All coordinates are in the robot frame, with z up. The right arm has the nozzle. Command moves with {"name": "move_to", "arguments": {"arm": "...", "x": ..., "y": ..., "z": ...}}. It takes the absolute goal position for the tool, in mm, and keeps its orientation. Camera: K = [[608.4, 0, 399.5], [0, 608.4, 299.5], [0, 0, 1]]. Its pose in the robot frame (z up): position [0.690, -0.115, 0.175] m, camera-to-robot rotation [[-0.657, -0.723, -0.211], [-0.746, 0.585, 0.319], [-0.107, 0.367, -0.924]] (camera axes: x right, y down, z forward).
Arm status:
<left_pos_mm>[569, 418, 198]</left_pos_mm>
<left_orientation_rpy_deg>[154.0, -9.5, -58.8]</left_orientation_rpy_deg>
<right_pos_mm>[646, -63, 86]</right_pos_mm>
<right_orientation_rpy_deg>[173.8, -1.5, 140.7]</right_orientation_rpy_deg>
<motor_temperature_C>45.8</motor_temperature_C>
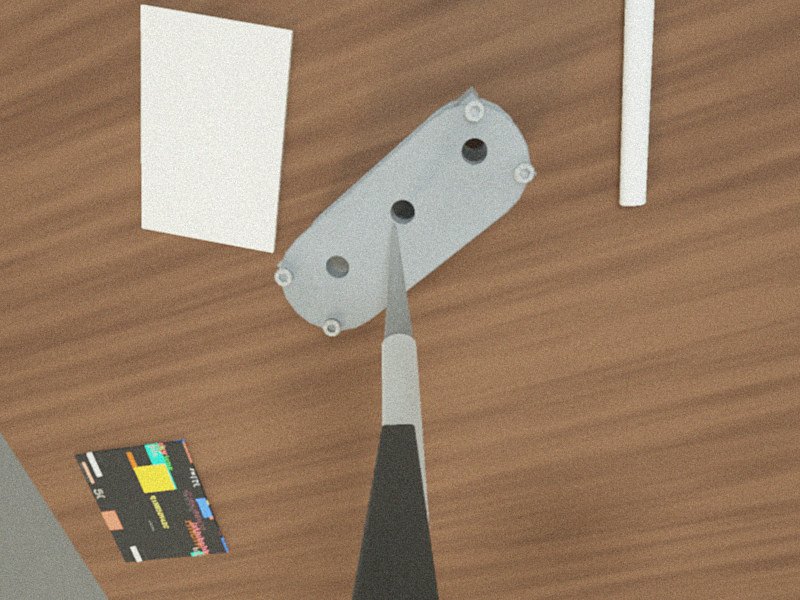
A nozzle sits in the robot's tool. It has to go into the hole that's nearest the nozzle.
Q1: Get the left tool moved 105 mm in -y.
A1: {"name": "move_to", "arguments": {"arm": "left", "x": 569, "y": 313, "z": 198}}
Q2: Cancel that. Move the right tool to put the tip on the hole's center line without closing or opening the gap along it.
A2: {"name": "move_to", "arguments": {"arm": "right", "x": 647, "y": -67, "z": 86}}
